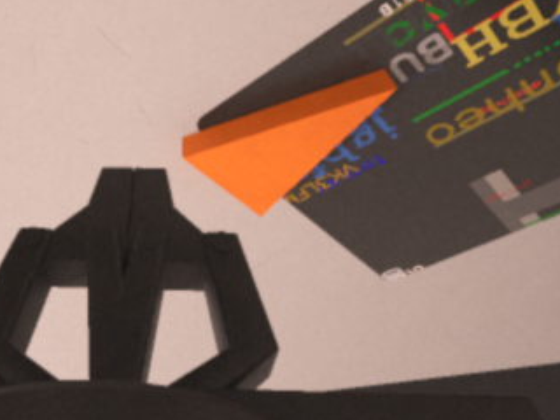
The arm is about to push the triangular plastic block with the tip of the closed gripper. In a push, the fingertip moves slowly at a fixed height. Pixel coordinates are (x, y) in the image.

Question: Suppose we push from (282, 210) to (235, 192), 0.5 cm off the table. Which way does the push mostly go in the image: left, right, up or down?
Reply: left

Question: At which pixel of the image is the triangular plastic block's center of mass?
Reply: (271, 148)

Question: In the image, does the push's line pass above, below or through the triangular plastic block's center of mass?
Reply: Below it

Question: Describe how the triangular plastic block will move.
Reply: It slides, and turns clockwise by about 30° (seen from above).
